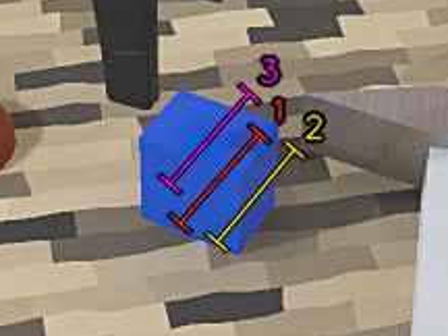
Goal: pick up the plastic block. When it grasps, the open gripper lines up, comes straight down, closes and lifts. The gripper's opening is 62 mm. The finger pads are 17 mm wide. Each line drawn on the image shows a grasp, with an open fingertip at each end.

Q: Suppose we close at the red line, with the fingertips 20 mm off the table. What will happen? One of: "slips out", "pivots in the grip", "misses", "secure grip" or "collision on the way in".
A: secure grip
